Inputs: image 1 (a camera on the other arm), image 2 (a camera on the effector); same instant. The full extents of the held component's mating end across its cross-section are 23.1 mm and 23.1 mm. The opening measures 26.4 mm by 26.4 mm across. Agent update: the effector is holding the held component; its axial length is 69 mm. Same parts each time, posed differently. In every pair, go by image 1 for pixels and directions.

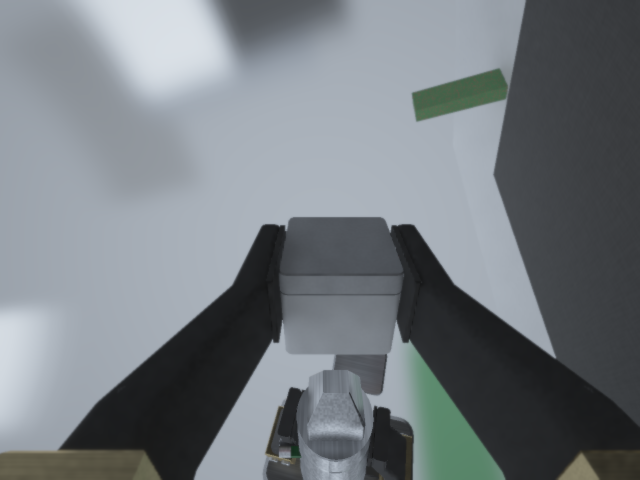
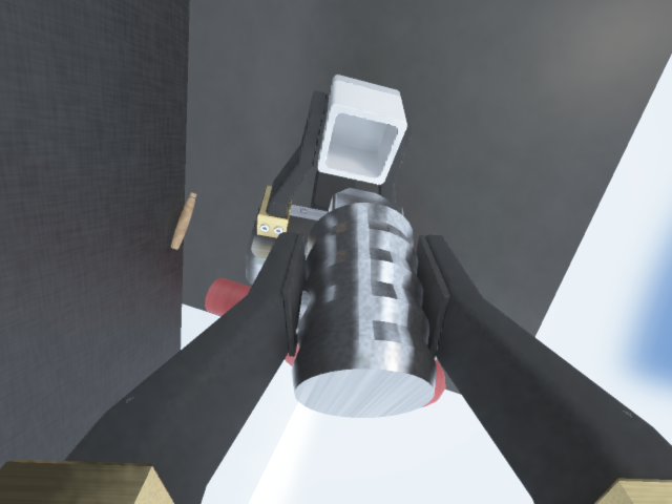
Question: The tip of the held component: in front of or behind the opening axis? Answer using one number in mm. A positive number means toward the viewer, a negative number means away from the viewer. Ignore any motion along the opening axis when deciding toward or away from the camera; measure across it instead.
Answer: +1.0
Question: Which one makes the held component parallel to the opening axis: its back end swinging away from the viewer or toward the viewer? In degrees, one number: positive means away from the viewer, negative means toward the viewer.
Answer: 0
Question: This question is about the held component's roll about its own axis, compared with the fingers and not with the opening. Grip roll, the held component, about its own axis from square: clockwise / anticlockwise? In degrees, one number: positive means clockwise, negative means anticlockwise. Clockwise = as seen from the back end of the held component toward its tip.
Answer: +13
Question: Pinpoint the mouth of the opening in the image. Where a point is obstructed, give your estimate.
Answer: (336, 316)
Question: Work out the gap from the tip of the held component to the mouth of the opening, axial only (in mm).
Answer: 34.8

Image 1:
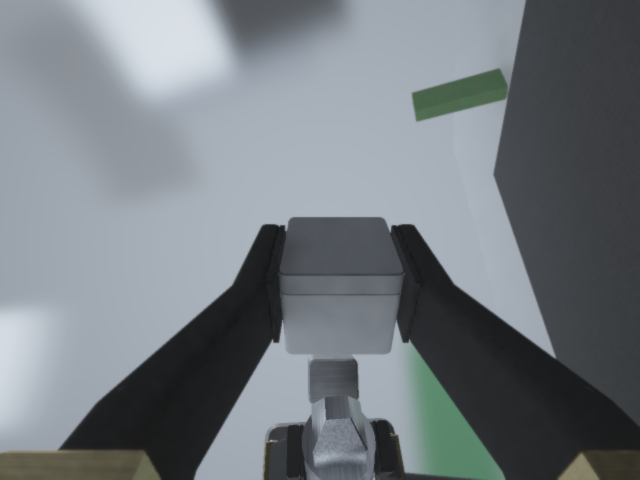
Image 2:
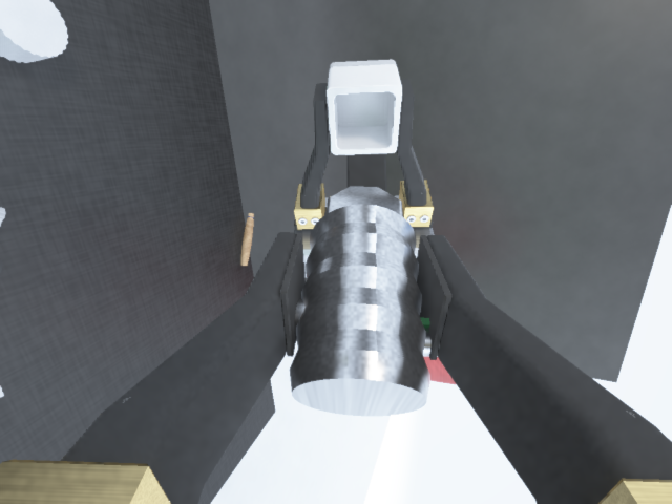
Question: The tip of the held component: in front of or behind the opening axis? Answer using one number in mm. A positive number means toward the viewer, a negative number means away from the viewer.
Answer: +2.4
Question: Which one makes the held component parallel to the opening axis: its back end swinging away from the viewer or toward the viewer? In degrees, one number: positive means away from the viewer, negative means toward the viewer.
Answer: +4
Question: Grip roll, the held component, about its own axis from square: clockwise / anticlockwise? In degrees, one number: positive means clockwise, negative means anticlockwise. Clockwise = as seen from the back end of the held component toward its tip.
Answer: 0
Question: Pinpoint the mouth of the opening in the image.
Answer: (336, 316)
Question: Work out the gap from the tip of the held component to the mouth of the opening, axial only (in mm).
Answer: 50.8
